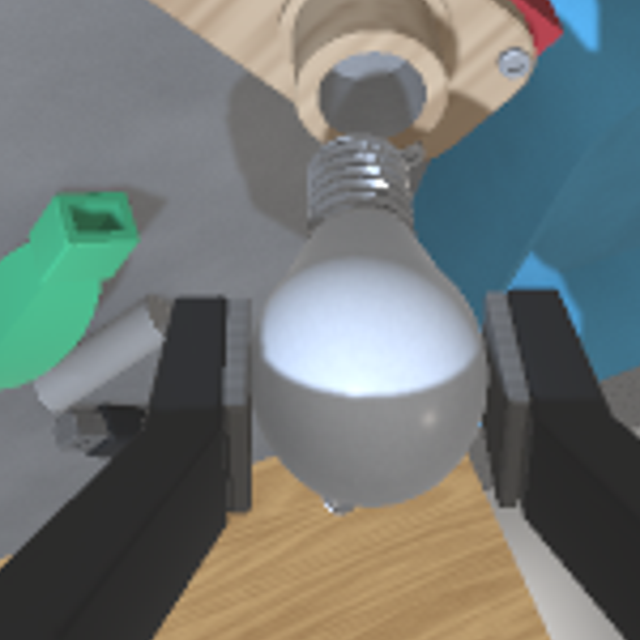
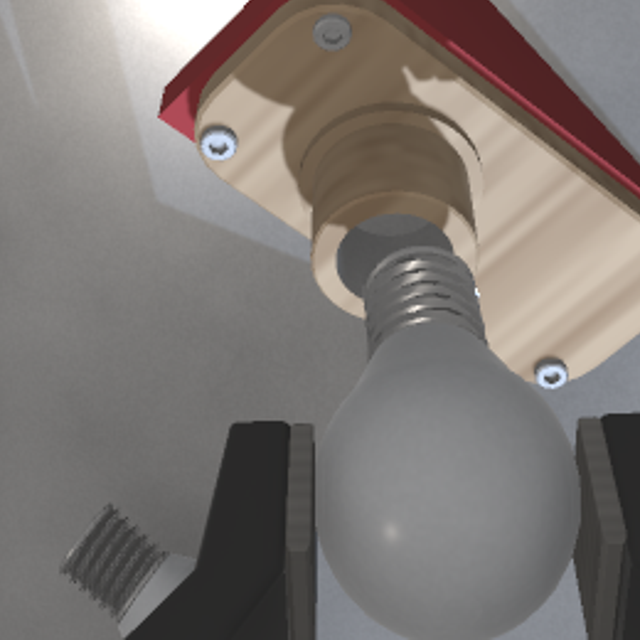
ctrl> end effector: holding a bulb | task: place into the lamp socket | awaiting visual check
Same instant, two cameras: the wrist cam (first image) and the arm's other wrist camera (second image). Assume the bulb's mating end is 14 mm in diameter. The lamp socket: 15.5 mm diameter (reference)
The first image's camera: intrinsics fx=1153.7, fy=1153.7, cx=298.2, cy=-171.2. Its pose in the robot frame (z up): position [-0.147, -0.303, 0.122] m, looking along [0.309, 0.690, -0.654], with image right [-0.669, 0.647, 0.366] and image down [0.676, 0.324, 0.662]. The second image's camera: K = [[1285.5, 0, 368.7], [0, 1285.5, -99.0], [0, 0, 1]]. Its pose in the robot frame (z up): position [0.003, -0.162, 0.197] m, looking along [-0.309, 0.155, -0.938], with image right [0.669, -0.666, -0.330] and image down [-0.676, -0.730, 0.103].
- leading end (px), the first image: (357, 169)
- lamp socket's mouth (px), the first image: (371, 96)
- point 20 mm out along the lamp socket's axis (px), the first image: (384, 199)
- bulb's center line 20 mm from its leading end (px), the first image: (363, 292)
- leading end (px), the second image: (419, 288)
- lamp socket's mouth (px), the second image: (395, 260)
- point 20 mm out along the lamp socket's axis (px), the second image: (401, 379)
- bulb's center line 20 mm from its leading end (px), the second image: (435, 413)
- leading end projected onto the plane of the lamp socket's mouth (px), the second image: (415, 234)
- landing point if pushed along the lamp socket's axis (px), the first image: (353, 121)

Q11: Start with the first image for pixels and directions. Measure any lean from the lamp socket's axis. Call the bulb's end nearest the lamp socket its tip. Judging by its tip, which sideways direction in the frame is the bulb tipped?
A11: Right

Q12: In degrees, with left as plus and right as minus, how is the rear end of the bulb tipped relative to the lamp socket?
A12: +2°

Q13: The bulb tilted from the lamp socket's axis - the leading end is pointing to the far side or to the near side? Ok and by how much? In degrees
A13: near side, 2°

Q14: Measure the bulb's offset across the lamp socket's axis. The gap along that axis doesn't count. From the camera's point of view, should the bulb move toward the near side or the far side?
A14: Toward the near side.

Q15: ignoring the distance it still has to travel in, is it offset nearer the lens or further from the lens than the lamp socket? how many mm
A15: further from the lens, 4.0 mm

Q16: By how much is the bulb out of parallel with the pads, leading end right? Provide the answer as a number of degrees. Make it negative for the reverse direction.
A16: 2

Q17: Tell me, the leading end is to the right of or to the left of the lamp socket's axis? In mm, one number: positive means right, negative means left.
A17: -3.0

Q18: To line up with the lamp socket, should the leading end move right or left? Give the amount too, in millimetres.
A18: right, 3.0 mm

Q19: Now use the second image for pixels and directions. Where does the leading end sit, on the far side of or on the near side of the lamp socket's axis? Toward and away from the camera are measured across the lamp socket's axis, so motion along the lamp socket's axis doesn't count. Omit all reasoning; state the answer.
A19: near side

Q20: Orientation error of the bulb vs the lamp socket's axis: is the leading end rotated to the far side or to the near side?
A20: far side

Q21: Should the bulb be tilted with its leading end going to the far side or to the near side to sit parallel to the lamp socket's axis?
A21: near side
